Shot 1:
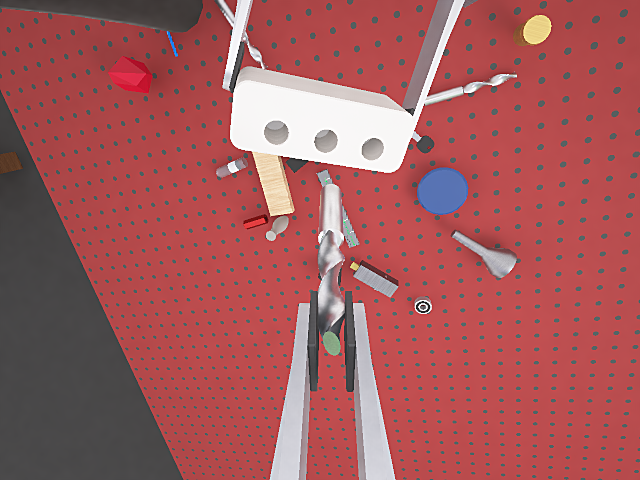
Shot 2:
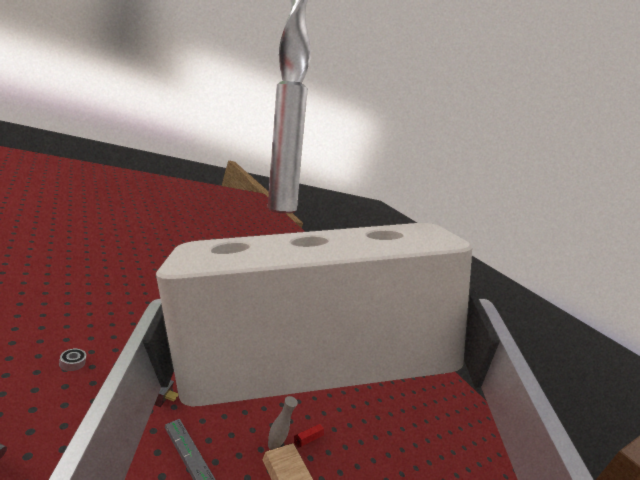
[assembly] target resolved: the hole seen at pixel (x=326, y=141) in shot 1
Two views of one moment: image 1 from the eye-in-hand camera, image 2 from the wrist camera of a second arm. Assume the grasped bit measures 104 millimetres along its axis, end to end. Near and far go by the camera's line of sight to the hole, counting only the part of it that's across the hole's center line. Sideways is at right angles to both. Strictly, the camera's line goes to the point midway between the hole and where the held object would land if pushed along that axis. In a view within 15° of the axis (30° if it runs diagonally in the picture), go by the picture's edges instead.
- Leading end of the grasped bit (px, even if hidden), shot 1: [330, 192]
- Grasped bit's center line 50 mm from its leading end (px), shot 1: [331, 244]
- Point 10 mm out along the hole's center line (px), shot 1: [329, 148]
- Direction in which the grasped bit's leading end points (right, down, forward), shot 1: [0.02, -0.56, 0.83]
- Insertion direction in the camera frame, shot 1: [-0.14, -0.55, 0.83]
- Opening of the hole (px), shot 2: [309, 240]
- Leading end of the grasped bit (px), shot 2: [282, 211]
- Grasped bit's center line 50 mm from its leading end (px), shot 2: [293, 74]
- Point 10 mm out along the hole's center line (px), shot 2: [308, 210]
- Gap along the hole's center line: 4.9 mm
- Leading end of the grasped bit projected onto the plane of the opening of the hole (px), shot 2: [282, 223]
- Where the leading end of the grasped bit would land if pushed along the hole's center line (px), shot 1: [329, 188]

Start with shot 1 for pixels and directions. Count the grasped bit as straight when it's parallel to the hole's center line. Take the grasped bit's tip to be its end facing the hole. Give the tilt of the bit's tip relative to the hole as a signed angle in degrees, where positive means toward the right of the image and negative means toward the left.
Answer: +8.7°

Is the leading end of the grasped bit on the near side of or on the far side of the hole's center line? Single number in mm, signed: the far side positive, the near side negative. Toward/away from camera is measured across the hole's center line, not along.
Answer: 25.6

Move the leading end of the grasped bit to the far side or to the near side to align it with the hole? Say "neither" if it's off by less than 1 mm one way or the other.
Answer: Near side

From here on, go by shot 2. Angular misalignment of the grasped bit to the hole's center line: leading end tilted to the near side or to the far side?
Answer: Near side

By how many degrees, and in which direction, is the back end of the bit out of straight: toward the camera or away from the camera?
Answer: 2.8°, away from the camera
